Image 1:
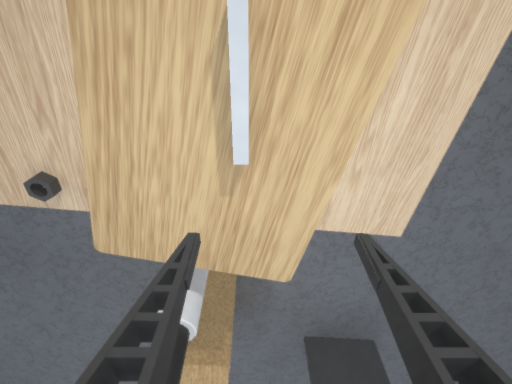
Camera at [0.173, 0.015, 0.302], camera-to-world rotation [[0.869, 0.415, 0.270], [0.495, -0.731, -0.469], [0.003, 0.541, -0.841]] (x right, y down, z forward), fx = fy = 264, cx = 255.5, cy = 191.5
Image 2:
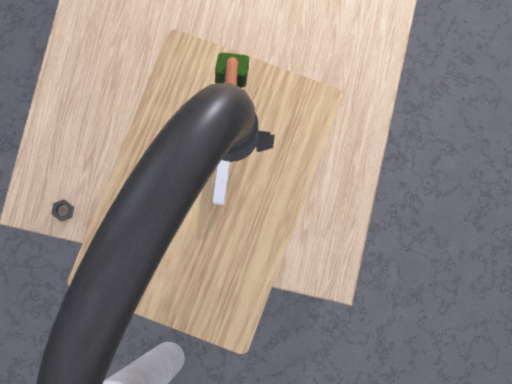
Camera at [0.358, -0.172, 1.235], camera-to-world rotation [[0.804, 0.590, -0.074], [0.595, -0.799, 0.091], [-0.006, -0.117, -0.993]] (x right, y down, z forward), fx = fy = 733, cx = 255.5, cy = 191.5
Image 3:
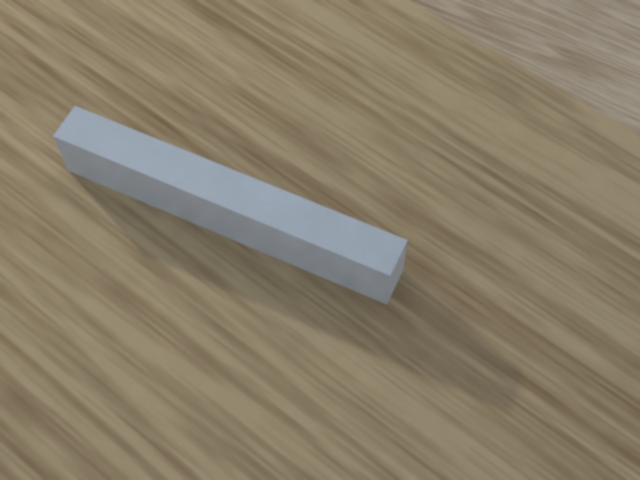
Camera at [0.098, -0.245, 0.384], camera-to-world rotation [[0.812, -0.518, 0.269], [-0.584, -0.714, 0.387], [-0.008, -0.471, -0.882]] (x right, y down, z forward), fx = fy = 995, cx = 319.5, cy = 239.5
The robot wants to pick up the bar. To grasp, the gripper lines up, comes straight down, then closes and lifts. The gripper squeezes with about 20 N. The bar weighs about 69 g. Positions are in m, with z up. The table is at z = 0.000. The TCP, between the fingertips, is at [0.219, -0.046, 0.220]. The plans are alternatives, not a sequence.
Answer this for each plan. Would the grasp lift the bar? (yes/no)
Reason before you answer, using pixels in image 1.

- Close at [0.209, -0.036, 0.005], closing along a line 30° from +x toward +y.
Open fingertips: [230, 90] and [290, 90]
Their height above the table: 0.005 m
Way in: clear.
The fingers overlap it by 0.022 m from their tips.
Width at the pads: 0.017 m
Once gripped, the pads press on it head-on.
Weight: about 69 g
Center of mass: [240, 90], 0.002 m horizontally from the middle of where it's gripped
The pads can hold that.
Answer: yes

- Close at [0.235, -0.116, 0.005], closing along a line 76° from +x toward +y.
Open fingertips: [229, 176] and [264, 142]
Their height above the table: 0.005 m
Way in: clear.
The fingers overlap it by 0.023 m from their tips.
They only catch its edge, so the first finger pushes it aside.
Answer: no

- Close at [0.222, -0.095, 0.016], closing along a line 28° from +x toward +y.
Open fingertips: [216, 144] and [272, 145]
Their height above the table: 0.016 m
Way in: clear.
The fingers overlap it by 0.011 m from their tips.
Width at the pads: 0.017 m
Once gripped, the pads press on it head-on.
Weight: about 69 g
Center of mass: [240, 90], 0.060 m horizontally from the middle of where it's gripped
The pads can hold that.
Answer: yes

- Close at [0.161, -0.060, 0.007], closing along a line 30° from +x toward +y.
Open fingertips: [179, 87] and [240, 87]
Their height above the table: 0.007 m
Way in: a finger hits the bar at [239, 89].
Answer: no

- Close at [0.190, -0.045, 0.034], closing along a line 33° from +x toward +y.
Open fingertips: [206, 97] and [272, 92]
Their height above the table: 0.034 m
Way in: clear.
Between the pads: nothing. They close 0.007 m short of it.
Answer: no
